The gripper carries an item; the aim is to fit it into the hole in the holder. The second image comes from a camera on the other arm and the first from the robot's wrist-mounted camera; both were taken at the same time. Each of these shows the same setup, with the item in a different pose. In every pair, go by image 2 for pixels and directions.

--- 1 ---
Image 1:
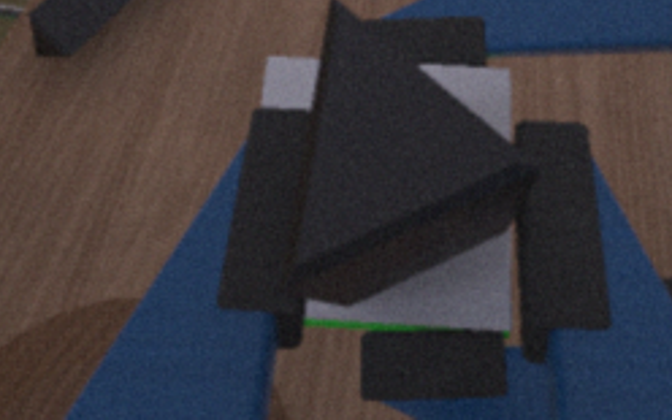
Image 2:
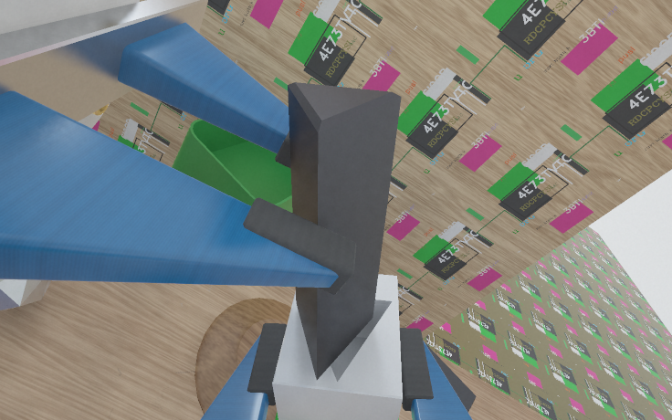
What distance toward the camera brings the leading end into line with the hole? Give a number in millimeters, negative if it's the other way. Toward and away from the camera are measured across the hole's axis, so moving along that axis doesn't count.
-4.3
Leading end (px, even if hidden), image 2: (328, 333)
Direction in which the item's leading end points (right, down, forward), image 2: [-0.04, 0.87, 0.49]

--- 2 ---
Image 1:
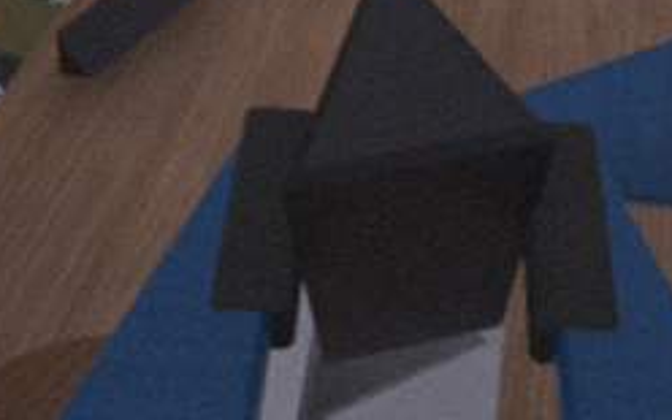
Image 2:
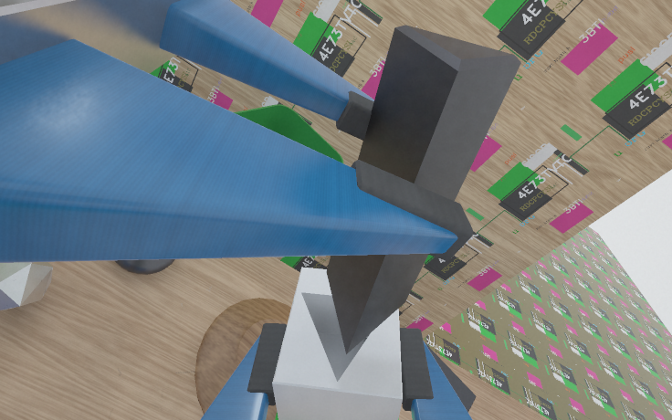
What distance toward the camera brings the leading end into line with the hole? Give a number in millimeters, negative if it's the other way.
-4.3
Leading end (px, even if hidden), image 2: (358, 309)
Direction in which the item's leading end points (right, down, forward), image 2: [-0.21, 0.84, 0.50]

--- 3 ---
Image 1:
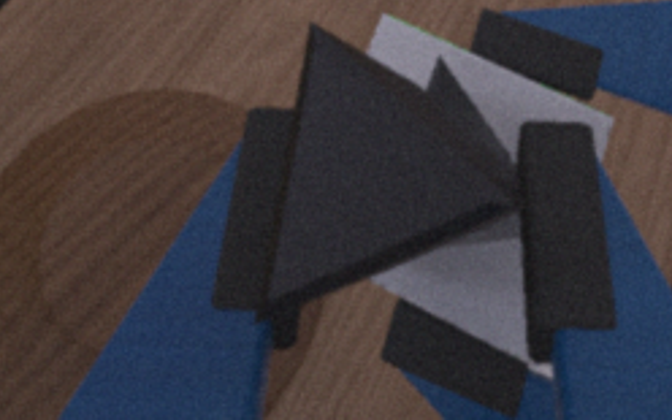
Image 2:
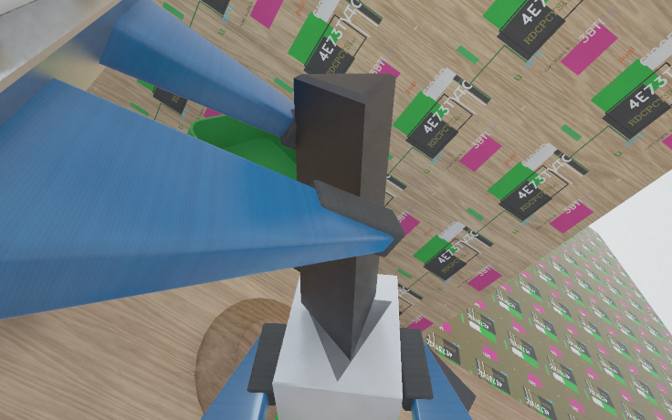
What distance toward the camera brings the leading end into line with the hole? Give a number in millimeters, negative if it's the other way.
-0.1
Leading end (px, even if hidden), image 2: (342, 319)
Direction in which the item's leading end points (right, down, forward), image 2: [-0.03, 0.90, 0.43]

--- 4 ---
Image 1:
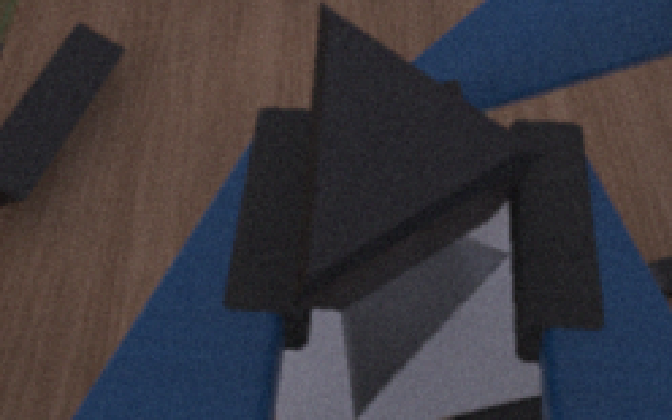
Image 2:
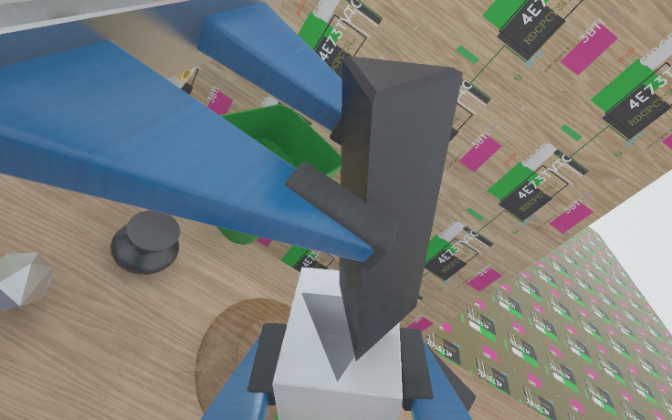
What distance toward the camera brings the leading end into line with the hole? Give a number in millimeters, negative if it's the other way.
-1.7
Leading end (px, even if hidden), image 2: (370, 316)
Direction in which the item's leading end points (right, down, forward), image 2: [-0.01, 0.86, 0.52]

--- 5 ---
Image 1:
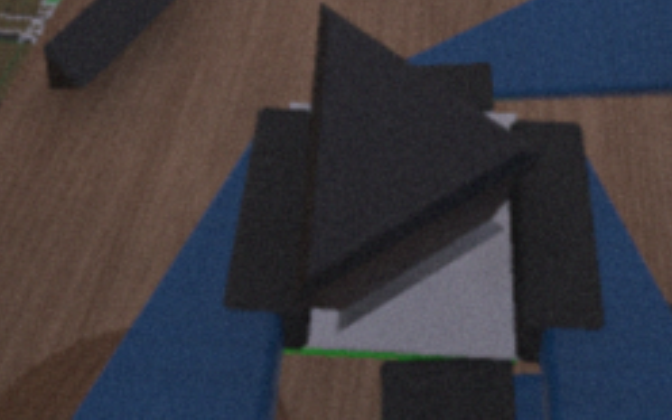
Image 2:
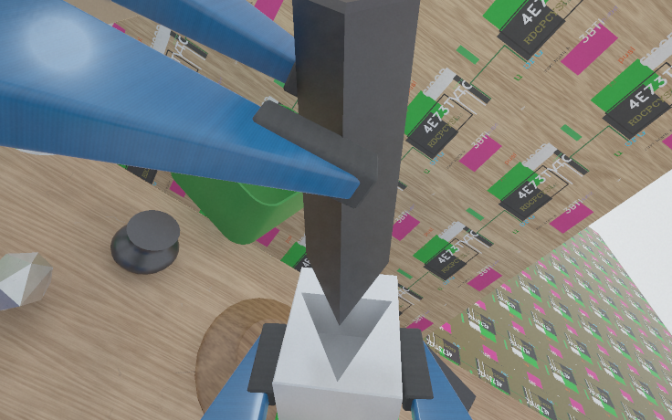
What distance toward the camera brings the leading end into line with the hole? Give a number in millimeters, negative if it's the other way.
0.0
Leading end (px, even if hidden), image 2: (344, 281)
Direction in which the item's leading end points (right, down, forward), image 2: [-0.01, 0.86, 0.52]

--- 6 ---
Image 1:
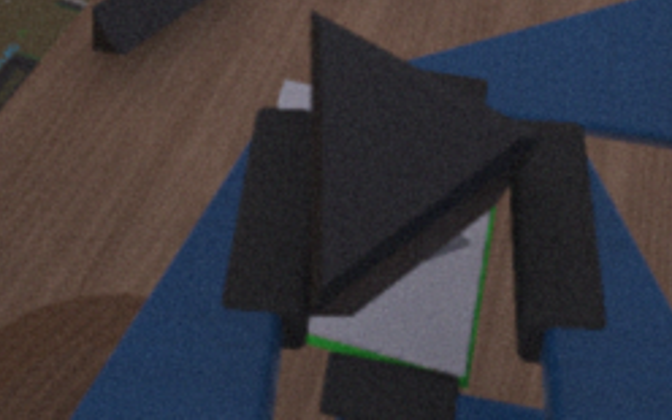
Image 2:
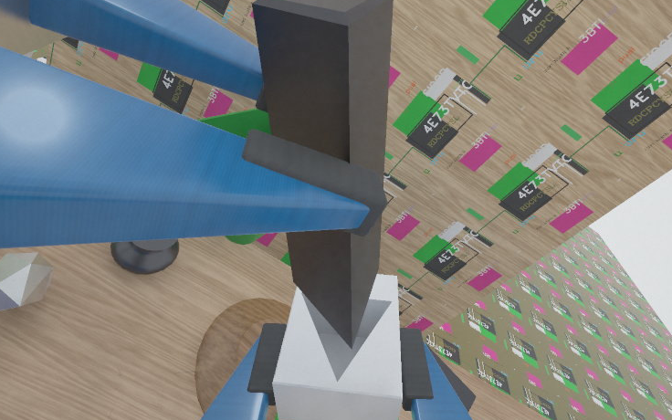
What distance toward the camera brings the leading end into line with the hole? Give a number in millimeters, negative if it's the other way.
-5.9
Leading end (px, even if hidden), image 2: (341, 299)
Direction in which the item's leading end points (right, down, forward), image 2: [0.02, 0.85, 0.53]
